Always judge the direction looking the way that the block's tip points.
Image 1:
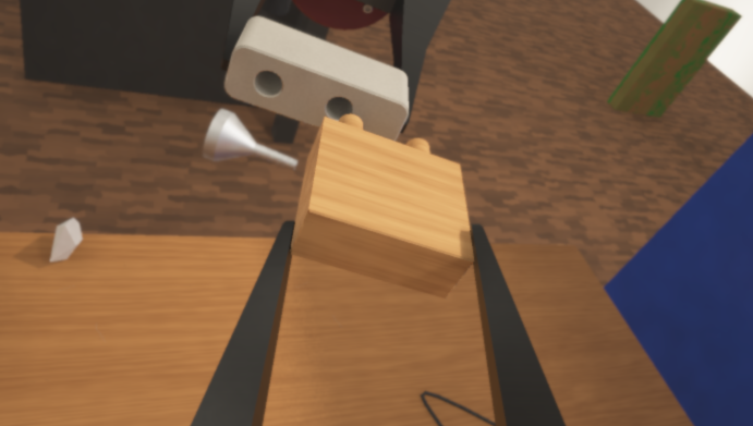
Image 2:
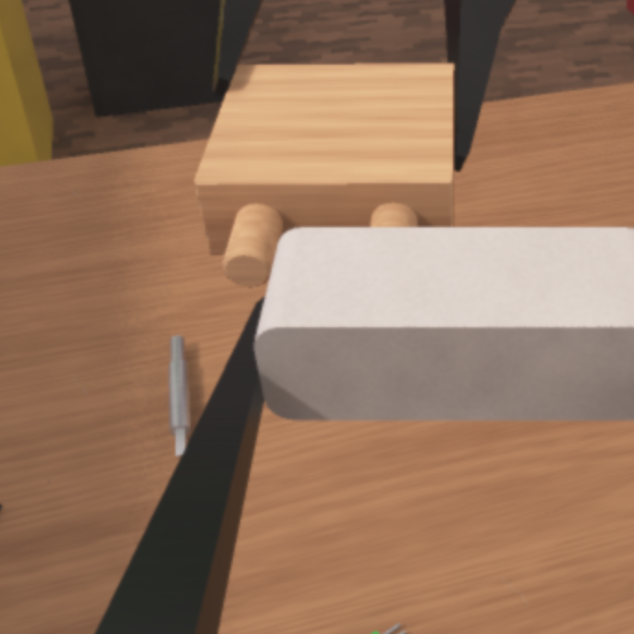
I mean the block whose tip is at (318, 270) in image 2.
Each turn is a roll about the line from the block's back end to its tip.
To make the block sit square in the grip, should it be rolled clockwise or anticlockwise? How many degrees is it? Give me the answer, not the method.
Anticlockwise, 21.9 degrees
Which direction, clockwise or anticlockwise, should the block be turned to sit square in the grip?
Anticlockwise
